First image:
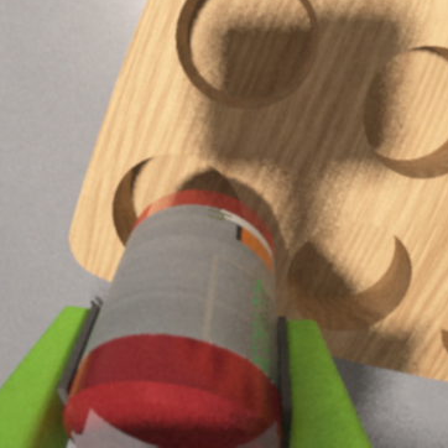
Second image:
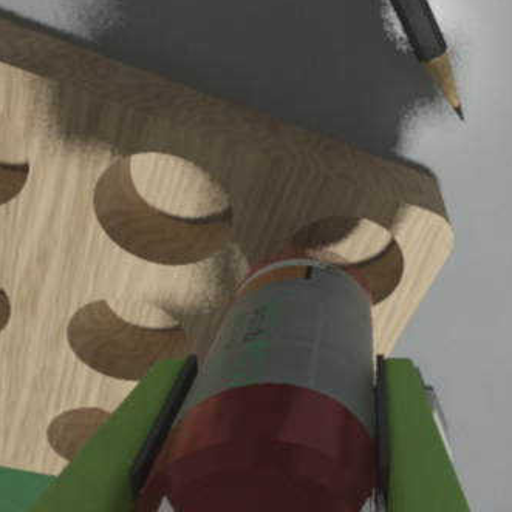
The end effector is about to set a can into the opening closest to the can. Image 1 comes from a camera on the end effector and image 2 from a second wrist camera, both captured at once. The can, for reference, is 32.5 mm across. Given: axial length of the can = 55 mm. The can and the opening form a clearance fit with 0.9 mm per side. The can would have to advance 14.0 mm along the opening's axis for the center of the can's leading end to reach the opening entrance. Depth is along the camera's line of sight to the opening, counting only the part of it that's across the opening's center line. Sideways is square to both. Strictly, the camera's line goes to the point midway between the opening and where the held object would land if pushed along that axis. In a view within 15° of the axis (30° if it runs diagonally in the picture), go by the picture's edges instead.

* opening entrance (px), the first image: (176, 218)
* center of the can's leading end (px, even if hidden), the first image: (203, 247)
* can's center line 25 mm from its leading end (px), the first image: (189, 323)
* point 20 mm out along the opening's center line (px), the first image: (161, 252)
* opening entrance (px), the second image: (343, 267)
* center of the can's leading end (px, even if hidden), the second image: (306, 301)
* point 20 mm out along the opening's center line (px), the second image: (339, 323)
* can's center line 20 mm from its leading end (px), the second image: (294, 359)
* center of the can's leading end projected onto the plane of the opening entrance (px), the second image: (312, 264)
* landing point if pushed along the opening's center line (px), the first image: (209, 223)
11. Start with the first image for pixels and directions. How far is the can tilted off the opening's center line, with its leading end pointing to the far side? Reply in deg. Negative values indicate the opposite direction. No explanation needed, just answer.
-10
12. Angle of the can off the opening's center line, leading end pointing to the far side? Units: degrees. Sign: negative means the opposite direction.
-10
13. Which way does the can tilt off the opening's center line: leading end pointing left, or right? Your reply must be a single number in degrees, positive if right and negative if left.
-3
